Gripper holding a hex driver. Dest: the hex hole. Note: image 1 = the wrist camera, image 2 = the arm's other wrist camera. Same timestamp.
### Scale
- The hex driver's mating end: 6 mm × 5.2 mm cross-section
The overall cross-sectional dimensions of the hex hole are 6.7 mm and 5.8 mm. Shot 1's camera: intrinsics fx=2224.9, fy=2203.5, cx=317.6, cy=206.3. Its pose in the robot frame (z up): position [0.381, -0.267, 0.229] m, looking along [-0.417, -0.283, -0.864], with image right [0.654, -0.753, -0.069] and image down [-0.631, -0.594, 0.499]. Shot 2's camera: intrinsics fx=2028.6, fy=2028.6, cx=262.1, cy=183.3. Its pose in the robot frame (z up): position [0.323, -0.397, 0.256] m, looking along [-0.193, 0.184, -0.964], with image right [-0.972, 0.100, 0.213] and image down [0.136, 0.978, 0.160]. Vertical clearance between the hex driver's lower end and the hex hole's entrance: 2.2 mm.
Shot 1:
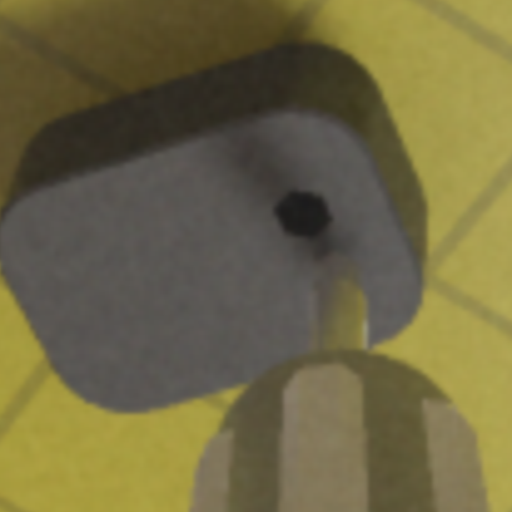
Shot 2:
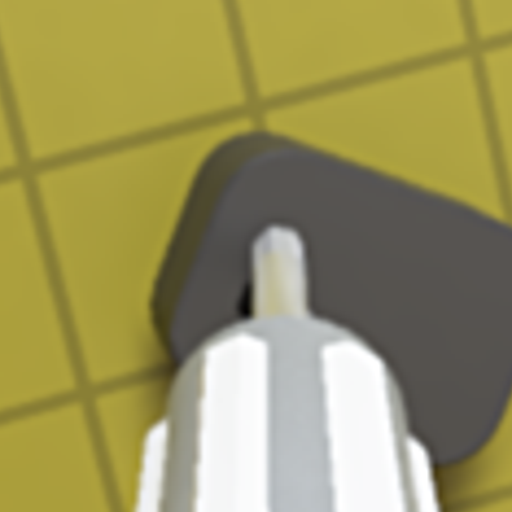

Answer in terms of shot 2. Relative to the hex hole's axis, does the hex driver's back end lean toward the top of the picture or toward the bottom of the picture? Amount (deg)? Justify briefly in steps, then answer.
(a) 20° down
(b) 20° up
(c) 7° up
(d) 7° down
Tip at [278, 247]
50 mm back along its center line: [283, 408]
If it were straight, that would be at [391, 345]
The difference has a component of 61.0 px toward the bottom of the picture
At about 9.9 px/mm, that's 61.0 / 9.9 = 6.2 mm
Its back end leans asin(6.2 / 50) = 7° that way, so its tip points toward the top of the picture
Answer: d

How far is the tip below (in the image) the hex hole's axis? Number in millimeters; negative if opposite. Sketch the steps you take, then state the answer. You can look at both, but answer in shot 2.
Tip at [278, 247], hex hole at [262, 303]
Gap along the axis ≈ 2.2 mm
Pushed straight in, it lands at [274, 244]
Its miss has a component of 58.6 px toward the top of the picture
Scale that way ≈ 7.96 px/mm
Offset = 58.6 / 7.96 = 7.4 mm
Answer: -7.4

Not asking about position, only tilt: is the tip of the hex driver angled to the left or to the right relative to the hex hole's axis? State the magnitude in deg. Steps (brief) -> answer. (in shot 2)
Tip at [278, 247]
50 mm back along its center line: [283, 408]
If it were straight, that would be at [391, 345]
The difference has a component of 103.9 px to the left
At about 9.9 px/mm, that's 103.9 / 9.9 = 10.5 mm
Its back end leans asin(10.5 / 50) = 12° that way, so its tip points to the right
Answer: right, 12°

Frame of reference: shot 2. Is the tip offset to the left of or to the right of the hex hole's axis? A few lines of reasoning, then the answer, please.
Tip at [278, 247], hex hole at [262, 303]
Gap along the axis ≈ 2.2 mm
Pushed straight in, it lands at [274, 244]
Its miss has a component of 12.8 px to the right
Scale that way ≈ 7.95 px/mm
Offset = 12.8 / 7.95 = 1.6 mm
Answer: right

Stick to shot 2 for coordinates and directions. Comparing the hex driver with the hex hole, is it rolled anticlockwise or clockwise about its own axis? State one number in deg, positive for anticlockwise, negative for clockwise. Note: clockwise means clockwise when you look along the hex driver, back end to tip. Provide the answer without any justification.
-19

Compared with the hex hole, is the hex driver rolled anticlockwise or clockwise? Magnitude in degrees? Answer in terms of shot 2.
clockwise, 19°

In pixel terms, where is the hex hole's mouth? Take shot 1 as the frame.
[303, 214]

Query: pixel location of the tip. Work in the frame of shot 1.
[336, 275]

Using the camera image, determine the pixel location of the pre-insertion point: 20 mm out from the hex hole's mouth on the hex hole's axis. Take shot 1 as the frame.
[288, 311]

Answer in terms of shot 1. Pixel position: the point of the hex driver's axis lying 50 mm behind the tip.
[342, 449]

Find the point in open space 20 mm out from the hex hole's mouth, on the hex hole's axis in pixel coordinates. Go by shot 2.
[299, 341]

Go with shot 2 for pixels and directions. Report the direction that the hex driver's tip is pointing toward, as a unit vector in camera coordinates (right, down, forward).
[0.00, -0.28, 0.96]

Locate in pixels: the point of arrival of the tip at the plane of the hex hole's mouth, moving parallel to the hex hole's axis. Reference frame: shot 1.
[337, 265]

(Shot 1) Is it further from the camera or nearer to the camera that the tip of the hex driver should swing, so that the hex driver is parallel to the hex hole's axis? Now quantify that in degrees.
nearer, 14°

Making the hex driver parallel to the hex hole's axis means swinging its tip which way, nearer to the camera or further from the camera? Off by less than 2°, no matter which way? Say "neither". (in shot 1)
nearer
